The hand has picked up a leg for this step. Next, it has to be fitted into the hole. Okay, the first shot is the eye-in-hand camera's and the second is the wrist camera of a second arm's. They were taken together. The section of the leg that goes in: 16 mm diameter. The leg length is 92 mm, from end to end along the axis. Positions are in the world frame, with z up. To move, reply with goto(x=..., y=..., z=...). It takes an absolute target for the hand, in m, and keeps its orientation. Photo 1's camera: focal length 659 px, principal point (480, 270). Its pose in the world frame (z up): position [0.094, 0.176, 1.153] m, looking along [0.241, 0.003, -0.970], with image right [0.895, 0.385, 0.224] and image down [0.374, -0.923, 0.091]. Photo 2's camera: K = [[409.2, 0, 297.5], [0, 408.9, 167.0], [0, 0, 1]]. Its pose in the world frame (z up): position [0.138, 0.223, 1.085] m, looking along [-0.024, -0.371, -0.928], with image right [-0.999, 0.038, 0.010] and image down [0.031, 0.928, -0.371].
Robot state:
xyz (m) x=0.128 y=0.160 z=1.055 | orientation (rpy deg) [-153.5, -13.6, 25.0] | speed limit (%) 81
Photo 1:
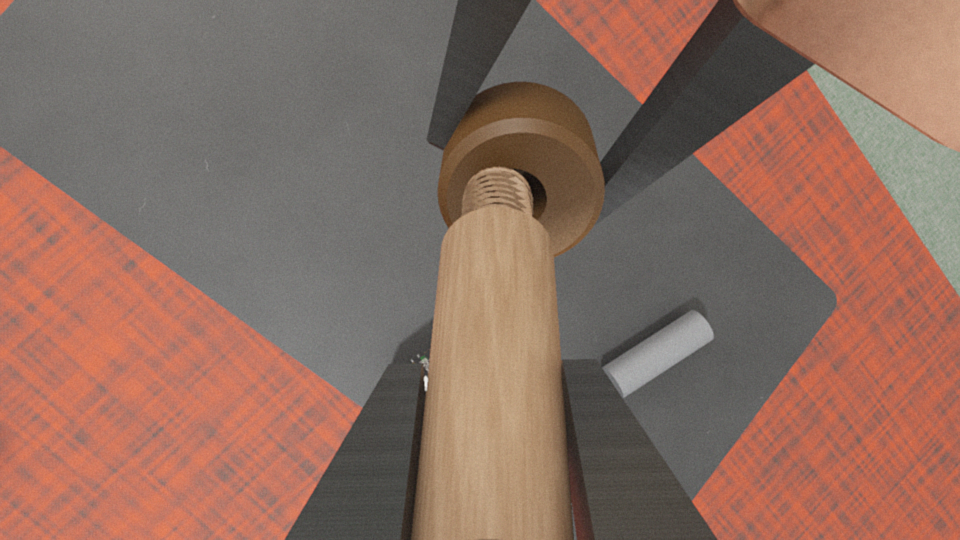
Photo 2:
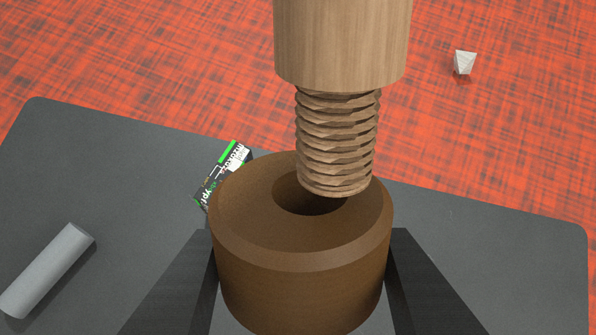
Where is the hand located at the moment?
x=0.128 y=0.160 z=1.055
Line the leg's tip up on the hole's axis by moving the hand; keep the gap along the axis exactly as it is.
goto(x=0.133, y=0.158, z=1.054)
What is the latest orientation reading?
[-153.5, -13.6, 25.0]
